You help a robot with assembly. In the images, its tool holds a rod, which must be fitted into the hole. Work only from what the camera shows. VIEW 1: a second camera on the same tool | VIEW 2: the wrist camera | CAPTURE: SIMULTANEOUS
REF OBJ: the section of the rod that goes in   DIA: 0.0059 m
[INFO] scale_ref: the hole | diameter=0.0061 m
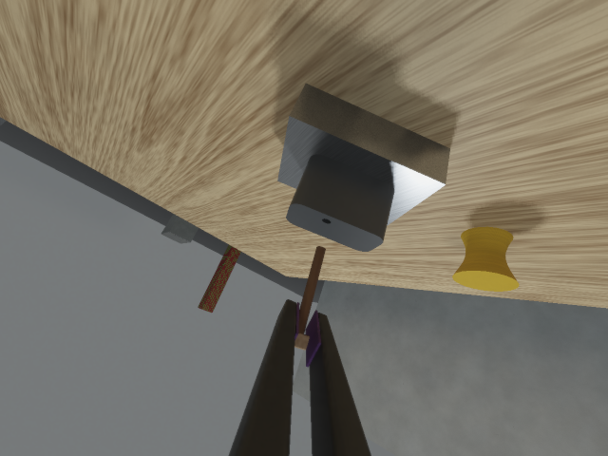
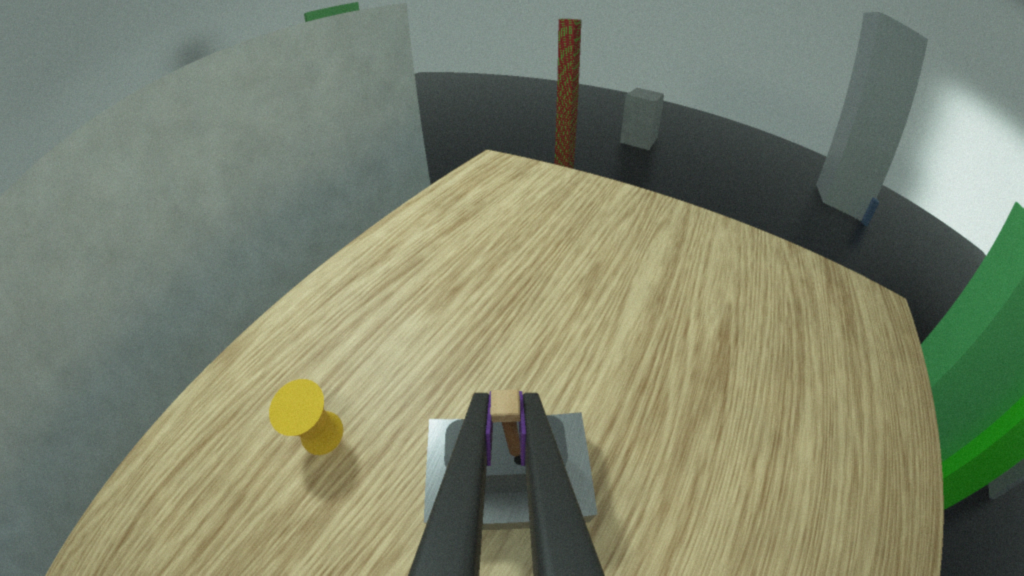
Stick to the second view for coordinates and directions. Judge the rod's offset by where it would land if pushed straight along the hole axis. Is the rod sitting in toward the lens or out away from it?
in

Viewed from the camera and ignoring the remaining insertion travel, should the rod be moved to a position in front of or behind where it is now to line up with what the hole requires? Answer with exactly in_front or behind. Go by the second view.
behind

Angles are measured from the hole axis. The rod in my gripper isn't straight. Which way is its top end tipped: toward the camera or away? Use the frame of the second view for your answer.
Toward the camera.

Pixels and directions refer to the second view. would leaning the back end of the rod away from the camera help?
yes

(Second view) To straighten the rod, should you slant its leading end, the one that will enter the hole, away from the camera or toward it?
toward

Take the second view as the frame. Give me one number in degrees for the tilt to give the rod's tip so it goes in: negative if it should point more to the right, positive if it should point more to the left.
+3°

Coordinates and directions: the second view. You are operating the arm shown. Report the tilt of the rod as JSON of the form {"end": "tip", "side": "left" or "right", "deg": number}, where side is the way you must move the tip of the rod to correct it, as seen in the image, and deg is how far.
{"end": "tip", "side": "left", "deg": 3}

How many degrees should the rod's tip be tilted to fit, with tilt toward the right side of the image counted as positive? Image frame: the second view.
-3°

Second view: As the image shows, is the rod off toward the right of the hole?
No

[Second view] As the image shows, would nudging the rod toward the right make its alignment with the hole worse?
No

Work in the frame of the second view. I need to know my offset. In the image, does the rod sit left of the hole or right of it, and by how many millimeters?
Left of it, 2.0 mm
